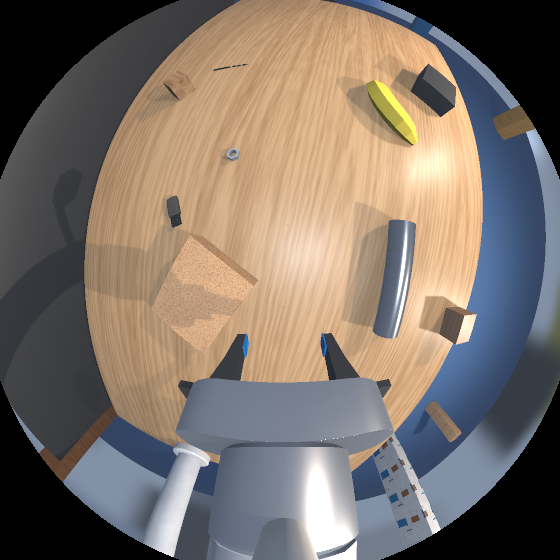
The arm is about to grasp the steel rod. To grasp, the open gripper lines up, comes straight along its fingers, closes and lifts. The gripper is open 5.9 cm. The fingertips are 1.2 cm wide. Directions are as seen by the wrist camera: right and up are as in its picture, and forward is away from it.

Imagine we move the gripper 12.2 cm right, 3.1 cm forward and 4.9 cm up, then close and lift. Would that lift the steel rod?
Yes.

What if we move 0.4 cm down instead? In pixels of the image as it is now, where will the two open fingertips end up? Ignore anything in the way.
[248, 343] and [320, 342]

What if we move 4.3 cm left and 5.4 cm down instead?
[207, 388] and [269, 394]
